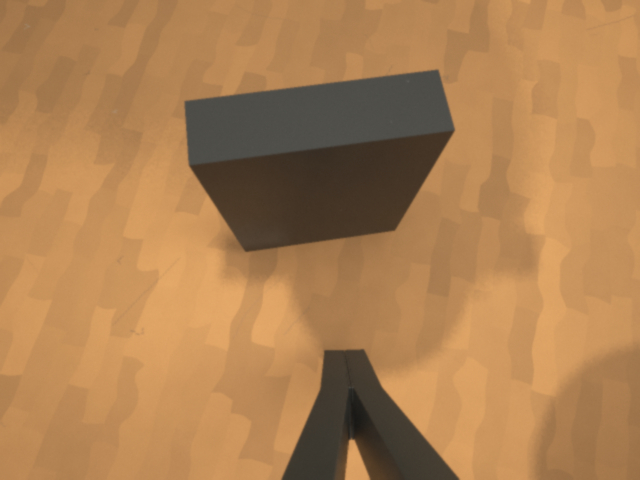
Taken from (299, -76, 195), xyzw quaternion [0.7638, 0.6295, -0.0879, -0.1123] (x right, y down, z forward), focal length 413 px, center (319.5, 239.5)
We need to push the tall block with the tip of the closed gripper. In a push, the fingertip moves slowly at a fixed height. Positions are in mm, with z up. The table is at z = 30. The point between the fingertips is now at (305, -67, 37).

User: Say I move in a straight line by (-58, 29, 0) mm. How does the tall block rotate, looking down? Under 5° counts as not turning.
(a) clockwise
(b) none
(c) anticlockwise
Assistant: c
